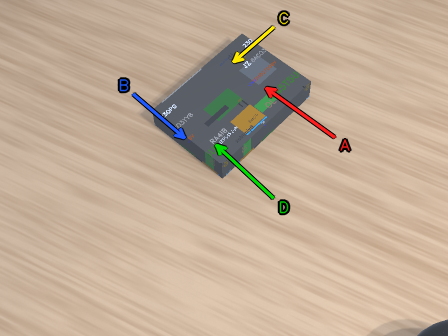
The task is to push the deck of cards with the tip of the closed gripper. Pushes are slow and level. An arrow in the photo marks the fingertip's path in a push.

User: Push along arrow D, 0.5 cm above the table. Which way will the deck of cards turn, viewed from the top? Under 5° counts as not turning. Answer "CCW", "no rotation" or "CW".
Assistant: CW
